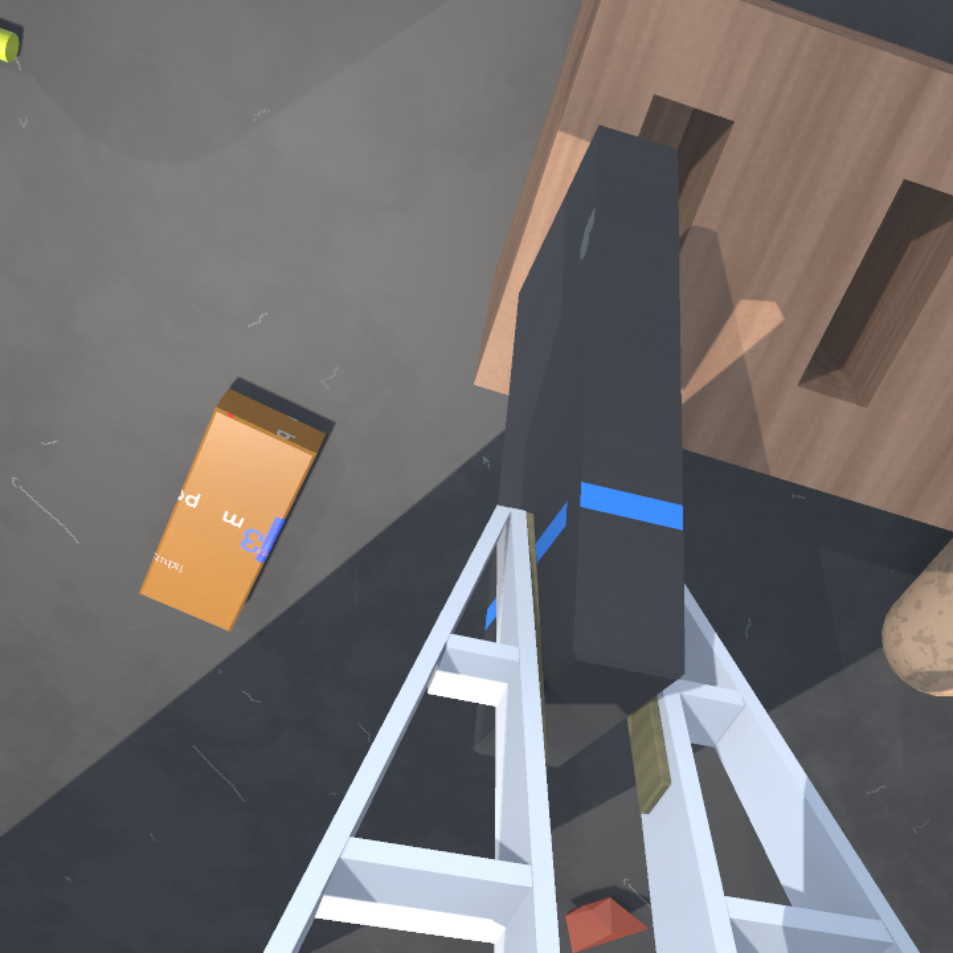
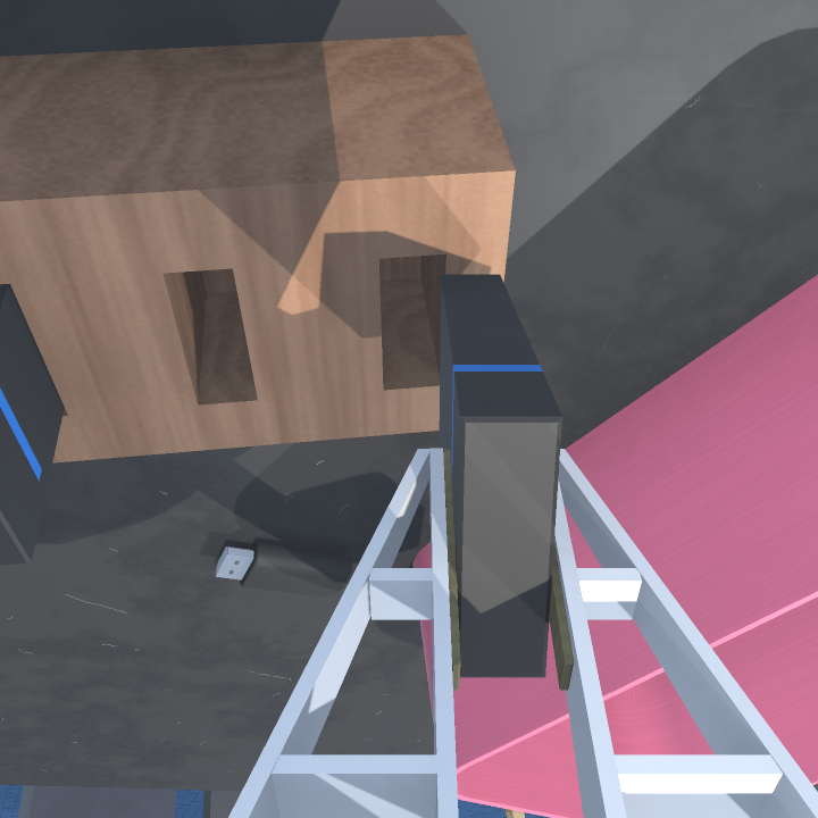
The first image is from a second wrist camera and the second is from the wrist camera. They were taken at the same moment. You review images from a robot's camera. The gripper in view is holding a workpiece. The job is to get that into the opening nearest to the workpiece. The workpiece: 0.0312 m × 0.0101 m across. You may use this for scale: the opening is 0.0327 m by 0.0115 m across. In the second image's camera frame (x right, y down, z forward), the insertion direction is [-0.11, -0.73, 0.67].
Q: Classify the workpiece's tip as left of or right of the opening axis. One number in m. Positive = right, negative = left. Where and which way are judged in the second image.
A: 0.009

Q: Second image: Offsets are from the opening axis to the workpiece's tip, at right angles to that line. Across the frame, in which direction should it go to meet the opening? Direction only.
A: left

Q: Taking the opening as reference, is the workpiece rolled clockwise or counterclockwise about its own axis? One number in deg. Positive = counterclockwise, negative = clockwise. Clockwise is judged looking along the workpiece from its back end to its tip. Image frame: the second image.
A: -1

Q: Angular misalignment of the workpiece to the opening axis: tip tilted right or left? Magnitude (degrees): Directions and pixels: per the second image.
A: 2° right

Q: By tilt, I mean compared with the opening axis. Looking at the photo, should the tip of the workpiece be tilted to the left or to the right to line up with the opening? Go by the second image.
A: To the left.

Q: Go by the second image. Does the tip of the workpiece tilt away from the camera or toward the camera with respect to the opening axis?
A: away

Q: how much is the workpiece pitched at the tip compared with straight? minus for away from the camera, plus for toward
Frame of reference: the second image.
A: -28°
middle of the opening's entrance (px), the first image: (648, 223)
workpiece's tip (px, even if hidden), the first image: (591, 224)
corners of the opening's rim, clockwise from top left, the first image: (653, 94), (734, 121), (644, 337), (571, 314)
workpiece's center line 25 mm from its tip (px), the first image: (583, 375)
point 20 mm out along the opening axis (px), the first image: (660, 269)
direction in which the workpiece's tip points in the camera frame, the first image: [0.09, -0.84, 0.53]
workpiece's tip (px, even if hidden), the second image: (468, 360)
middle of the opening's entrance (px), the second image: (412, 327)
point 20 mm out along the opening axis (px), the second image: (425, 407)
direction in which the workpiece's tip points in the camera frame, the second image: [0.00, -0.35, 0.94]
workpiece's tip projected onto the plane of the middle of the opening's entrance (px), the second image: (460, 323)
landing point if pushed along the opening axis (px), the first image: (589, 204)
